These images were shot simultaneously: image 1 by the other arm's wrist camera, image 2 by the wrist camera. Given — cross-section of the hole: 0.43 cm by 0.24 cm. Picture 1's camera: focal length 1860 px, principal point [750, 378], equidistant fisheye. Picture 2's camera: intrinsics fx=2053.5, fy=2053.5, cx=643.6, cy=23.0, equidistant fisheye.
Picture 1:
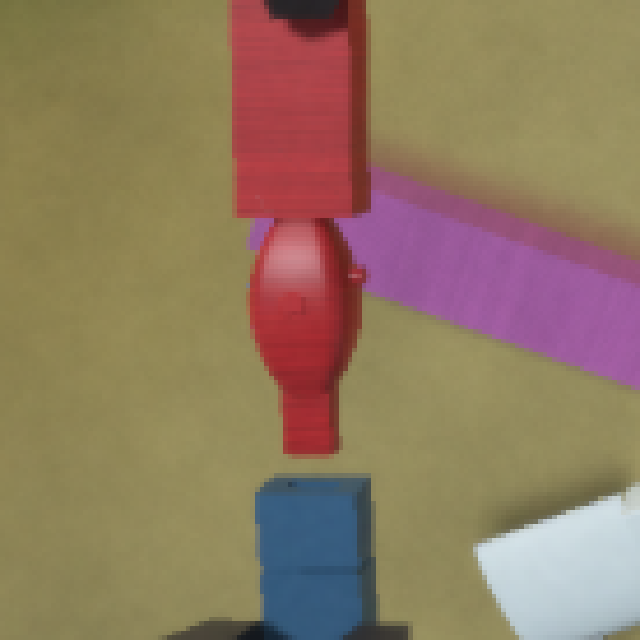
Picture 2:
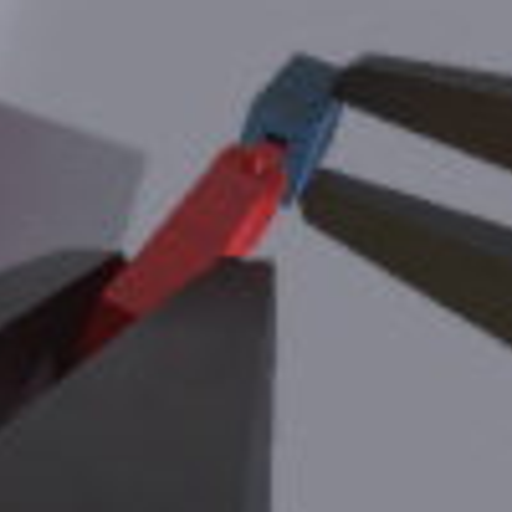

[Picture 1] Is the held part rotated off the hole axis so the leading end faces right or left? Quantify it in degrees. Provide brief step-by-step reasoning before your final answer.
Leading end at [312, 453]
30 mm back along its center line: [300, 79]
If it were straight, that would be at [299, 79]
The difference has a component of 0.2 px right
At about 12.62 px/mm, that's 0.2 / 12.62 = 0.0 mm
Its rear end leans asin(0.0 / 30) = 0° that way
=> 0°
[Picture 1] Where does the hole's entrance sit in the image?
[313, 484]
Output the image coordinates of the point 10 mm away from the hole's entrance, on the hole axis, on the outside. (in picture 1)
[307, 363]
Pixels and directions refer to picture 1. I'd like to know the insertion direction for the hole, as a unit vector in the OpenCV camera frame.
[0.00, 0.98, 0.18]
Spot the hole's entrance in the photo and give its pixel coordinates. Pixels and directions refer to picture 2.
[269, 156]
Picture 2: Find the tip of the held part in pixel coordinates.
[264, 163]
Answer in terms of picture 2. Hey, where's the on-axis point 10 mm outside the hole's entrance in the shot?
[248, 185]
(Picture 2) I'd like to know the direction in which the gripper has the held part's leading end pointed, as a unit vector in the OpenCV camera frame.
[0.01, -0.19, 0.98]
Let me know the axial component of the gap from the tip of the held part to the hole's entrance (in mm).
2.6 mm
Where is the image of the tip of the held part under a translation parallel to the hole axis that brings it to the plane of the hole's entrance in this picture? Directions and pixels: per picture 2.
[270, 156]
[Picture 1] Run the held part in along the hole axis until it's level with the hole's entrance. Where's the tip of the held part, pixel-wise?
[313, 484]
